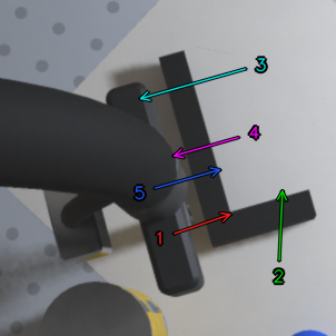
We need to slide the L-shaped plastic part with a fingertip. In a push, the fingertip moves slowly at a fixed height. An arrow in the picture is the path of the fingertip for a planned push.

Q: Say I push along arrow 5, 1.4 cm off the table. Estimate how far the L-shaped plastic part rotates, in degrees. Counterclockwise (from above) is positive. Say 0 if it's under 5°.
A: 0
